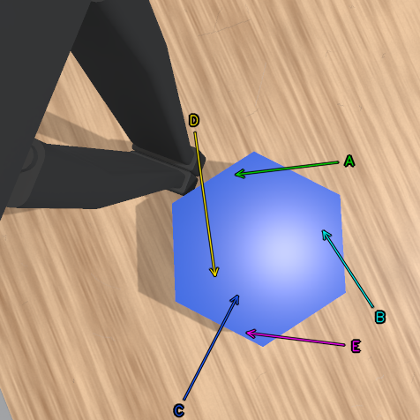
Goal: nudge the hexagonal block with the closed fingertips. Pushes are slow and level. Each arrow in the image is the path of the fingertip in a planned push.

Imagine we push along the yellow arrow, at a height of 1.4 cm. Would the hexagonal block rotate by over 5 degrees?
Yes
